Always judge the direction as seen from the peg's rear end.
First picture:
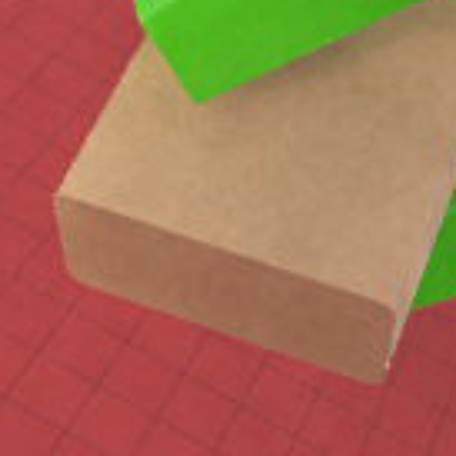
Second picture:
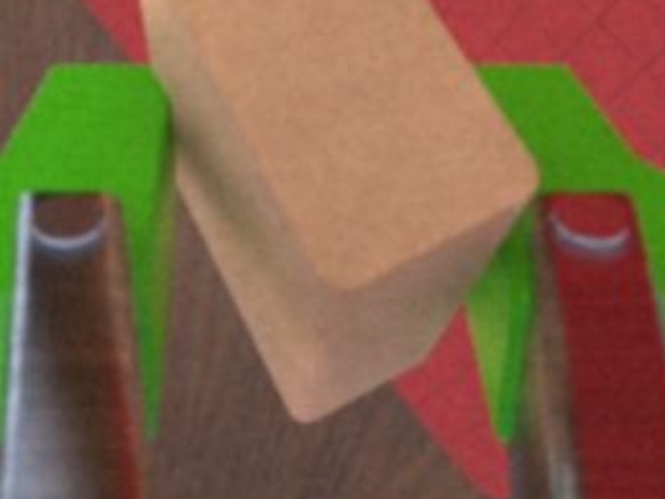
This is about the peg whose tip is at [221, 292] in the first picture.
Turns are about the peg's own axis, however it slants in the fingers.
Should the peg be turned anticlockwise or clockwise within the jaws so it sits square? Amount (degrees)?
clockwise, 27°
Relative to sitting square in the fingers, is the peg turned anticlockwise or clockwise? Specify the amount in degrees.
anticlockwise, 27°
